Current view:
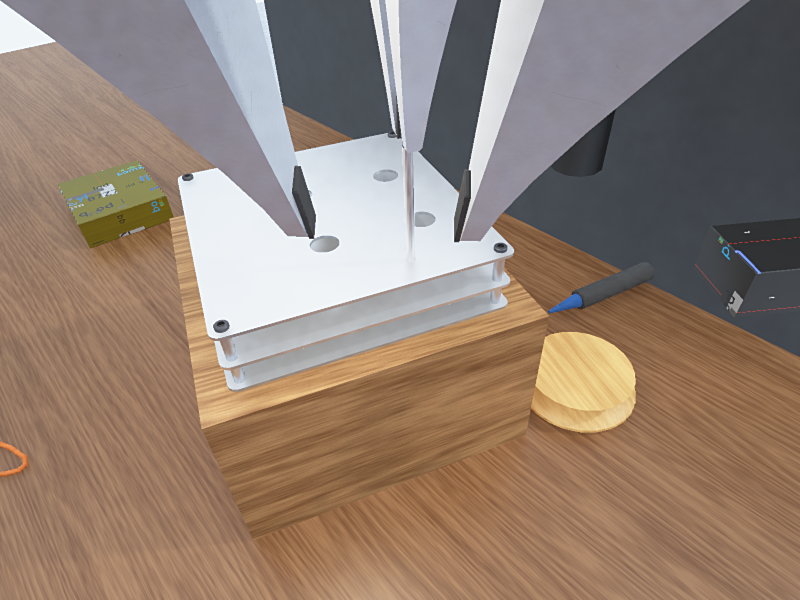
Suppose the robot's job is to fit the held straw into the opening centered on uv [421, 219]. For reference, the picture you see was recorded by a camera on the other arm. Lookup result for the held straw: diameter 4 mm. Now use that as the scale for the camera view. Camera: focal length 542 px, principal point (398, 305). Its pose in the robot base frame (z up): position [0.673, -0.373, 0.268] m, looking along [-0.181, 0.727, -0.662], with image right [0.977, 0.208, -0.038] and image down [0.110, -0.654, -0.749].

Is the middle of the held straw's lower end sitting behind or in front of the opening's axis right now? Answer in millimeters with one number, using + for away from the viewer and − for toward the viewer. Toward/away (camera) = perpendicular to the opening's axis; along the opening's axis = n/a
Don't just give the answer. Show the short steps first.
Bottom at (410, 259), opening at (421, 219)
Gap along the axis ≈ 0.1 mm
Pushed straight in, it lands at (410, 260)
Its miss has a component of 40.5 px toward the viewer
Scale that way ≈ 1.25 px/mm
Offset = 40.5 / 1.25 = 32.4 mm
Answer: -32.4
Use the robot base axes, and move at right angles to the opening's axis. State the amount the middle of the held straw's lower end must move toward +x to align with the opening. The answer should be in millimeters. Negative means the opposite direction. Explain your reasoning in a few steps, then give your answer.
Move to the right ≈ 5.2 mm, along [0.98, 0.20, 0.00]
Move away from the viewer ≈ 32.5 mm, along [-0.20, 0.98, 0.00]
x: 5.2 × 0.98 + 32.5 × -0.2 = -1.4 mm
Answer: -1.4
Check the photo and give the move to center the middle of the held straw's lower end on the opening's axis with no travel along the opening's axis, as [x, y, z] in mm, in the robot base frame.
[-1.2, 32.9, 0.0]
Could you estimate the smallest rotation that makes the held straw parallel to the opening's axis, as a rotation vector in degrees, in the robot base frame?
[0, 0, 0]
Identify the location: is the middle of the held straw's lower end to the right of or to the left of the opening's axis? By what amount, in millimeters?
left, 5.2 mm
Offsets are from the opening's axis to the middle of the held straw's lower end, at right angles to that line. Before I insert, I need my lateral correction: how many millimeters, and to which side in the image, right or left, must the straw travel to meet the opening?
5.2 mm, right
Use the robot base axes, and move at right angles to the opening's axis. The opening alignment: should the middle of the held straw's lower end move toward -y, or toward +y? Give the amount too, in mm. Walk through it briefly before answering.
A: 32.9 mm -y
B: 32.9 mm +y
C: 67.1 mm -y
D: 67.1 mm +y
Move to the right ≈ 5.2 mm, along [0.98, 0.20, 0.00]
Move away from the viewer ≈ 32.5 mm, along [-0.20, 0.98, 0.00]
y: 5.2 × 0.2 + 32.5 × 0.98 = 32.9 mm
Answer: B
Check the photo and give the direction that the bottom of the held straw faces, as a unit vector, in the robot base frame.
[0.00, 0.00, -1.00]
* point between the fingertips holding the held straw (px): (406, 141)
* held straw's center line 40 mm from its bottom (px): (408, 176)
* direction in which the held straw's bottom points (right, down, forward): [0.04, 0.75, 0.66]
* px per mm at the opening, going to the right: 2.1
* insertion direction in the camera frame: [0.04, 0.75, 0.66]
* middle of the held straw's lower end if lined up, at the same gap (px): (421, 219)
